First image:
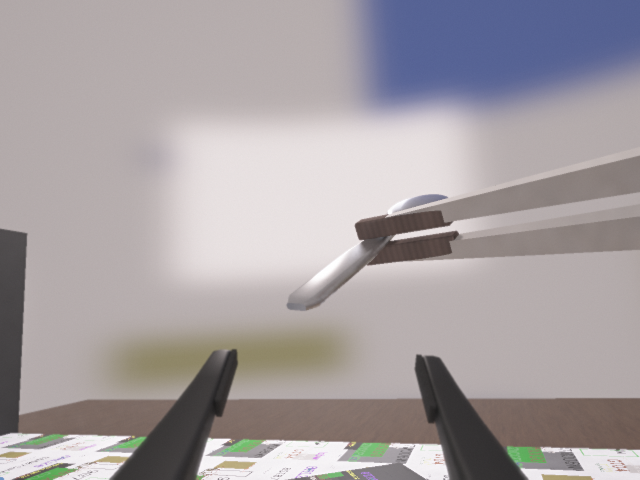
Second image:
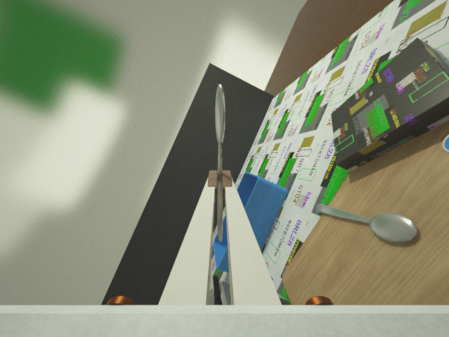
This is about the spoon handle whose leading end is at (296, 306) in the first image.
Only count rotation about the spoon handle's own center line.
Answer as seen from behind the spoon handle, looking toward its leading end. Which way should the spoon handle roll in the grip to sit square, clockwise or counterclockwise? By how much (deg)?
Clockwise, 9°
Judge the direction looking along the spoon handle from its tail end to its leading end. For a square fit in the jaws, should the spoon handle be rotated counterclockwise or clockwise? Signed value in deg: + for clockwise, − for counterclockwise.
9
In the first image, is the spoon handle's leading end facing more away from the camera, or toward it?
Toward
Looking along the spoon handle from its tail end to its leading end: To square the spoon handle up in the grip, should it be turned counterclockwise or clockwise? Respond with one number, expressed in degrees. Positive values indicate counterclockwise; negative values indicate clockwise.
-9
